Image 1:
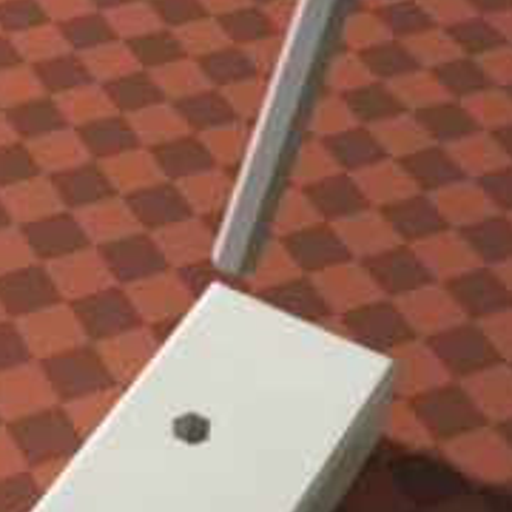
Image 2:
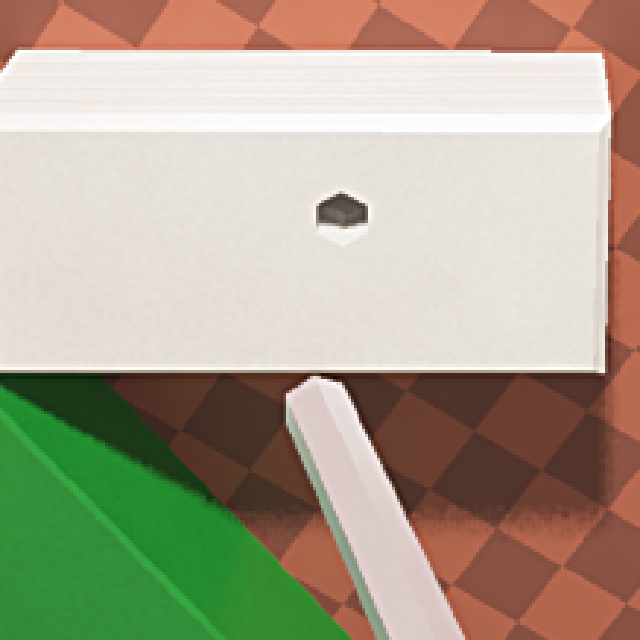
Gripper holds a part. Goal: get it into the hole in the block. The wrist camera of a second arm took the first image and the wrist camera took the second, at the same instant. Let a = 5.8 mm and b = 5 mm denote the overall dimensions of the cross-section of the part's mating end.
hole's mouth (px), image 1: (192, 428)
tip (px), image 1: (232, 267)
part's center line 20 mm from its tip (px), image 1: (285, 115)
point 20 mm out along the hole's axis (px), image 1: (208, 327)
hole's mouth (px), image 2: (341, 218)
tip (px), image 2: (313, 401)
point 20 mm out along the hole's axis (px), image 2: (322, 318)
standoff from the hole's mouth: 31.3 mm
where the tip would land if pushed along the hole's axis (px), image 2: (345, 232)
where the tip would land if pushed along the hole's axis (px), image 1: (203, 431)
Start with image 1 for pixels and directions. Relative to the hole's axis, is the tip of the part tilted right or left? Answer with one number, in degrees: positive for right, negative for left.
-9
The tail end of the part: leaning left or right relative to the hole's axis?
right
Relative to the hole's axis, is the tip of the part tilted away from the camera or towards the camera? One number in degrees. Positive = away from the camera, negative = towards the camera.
-19
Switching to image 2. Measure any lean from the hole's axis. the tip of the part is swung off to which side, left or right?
left
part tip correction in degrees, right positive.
21
